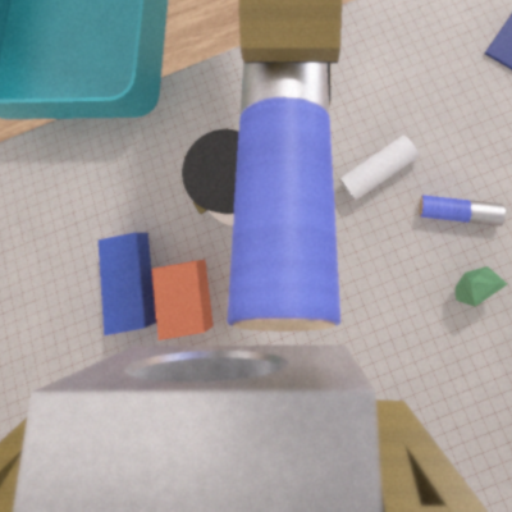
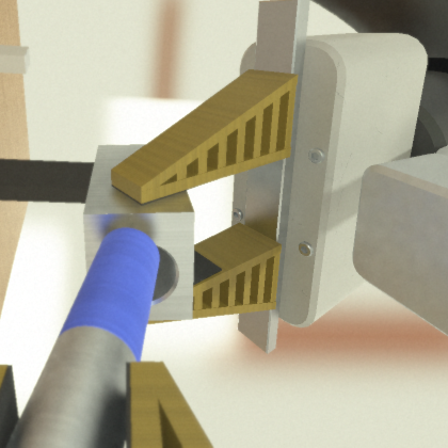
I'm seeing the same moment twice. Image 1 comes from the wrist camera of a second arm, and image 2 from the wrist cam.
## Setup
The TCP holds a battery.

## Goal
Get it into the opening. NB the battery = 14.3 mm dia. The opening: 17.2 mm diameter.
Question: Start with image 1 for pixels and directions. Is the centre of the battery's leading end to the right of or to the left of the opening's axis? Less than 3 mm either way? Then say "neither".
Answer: right
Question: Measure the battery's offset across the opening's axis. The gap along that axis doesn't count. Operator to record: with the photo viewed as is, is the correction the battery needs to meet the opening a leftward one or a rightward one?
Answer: Leftward
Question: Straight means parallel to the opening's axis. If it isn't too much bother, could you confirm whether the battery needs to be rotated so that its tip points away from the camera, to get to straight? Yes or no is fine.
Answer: Yes
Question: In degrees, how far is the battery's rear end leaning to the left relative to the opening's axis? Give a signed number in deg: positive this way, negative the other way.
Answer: -1
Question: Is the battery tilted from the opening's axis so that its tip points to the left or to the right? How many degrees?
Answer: 1 deg left
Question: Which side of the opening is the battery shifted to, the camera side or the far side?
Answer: The far side, 2.1 mm.
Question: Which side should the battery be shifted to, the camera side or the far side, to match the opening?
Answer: The camera side, 2.1 mm.
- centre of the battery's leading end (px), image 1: [284, 326]
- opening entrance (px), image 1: [208, 363]
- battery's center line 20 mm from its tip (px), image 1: [284, 178]
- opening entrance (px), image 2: [142, 275]
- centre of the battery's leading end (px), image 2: [129, 254]
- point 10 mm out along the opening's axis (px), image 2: [144, 304]
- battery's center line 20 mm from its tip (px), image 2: [109, 317]
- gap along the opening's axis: 3.7 mm
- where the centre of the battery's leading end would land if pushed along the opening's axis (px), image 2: [129, 245]
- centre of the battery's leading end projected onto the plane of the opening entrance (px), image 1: [284, 358]
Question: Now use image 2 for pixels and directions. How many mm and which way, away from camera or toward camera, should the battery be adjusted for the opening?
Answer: 8.8 mm away from the camera.
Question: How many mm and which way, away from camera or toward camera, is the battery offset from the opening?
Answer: 8.8 mm toward the camera.
